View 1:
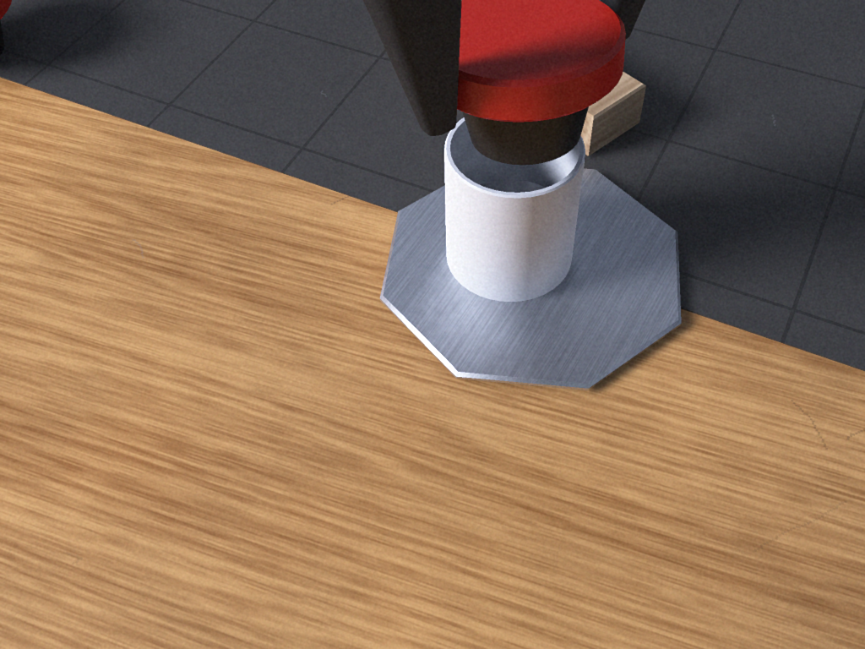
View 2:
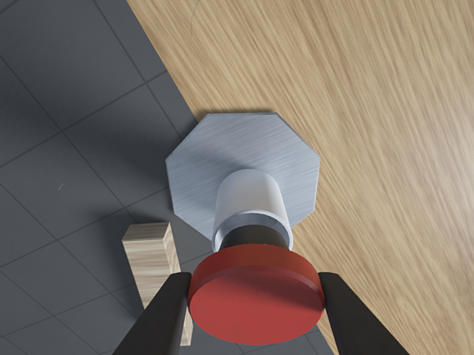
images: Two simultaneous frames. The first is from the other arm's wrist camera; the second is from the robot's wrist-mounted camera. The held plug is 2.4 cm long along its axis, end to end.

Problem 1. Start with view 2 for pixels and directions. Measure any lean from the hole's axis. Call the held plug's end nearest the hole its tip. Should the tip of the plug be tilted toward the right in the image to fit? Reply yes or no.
no

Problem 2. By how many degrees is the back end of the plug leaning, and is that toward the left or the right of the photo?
2°, toward the left.

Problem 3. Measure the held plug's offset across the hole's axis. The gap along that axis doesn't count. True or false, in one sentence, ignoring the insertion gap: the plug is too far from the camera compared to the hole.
False, it is not too far from the camera.

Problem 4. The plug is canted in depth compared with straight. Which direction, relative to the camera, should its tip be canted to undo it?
Away from the camera
